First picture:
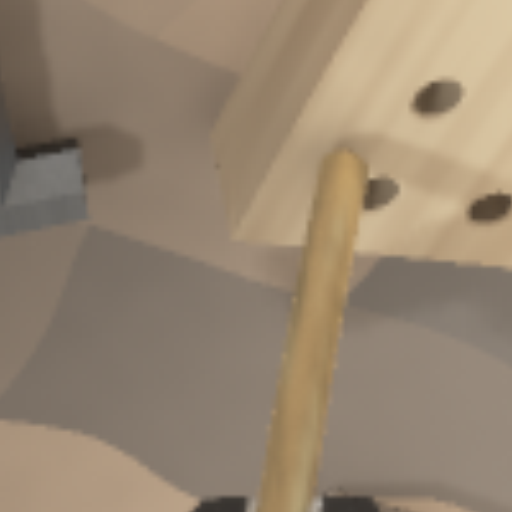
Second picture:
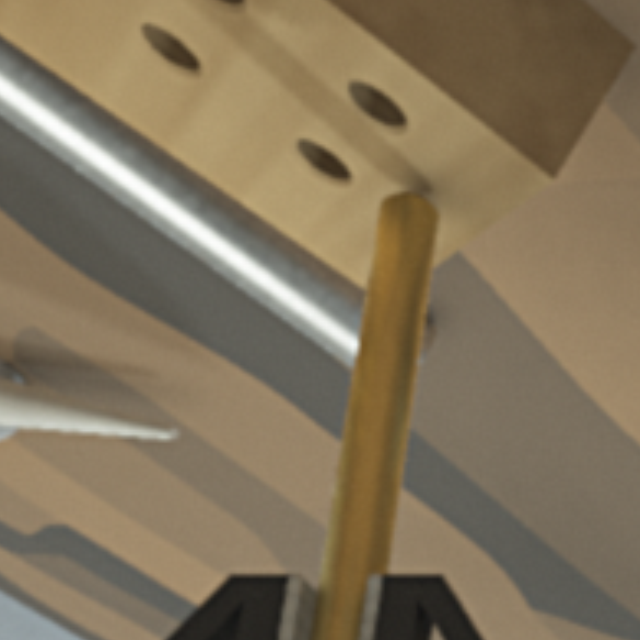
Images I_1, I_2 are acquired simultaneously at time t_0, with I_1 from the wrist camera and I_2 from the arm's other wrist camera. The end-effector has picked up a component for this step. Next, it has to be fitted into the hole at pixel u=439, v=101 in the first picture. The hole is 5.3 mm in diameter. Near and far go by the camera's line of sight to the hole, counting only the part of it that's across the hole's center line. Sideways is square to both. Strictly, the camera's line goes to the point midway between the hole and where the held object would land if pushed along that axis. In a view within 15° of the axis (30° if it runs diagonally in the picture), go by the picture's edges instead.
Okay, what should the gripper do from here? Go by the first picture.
Tilt the component's back end 22° right, pivoting on its tip. Move the component 1.08 cm right and 0.20 cm closer to the camera. Then guide it straight in.
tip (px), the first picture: [346, 160]
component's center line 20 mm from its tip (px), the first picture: [313, 329]
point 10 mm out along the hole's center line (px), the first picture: [463, 173]
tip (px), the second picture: [411, 203]
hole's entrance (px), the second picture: [321, 162]
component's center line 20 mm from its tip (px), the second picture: [381, 400]
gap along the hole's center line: 0.19 cm
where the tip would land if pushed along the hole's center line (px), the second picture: [421, 187]
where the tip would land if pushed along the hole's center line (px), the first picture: [342, 146]
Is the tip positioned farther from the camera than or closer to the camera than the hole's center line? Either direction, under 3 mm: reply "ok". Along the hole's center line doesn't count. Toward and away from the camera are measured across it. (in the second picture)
closer
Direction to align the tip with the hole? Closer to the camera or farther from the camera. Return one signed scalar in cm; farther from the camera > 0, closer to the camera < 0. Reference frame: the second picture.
0.75
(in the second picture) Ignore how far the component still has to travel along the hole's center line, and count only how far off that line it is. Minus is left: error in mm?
8.0 mm
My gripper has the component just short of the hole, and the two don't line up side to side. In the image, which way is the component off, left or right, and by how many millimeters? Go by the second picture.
Right, 8.0 mm
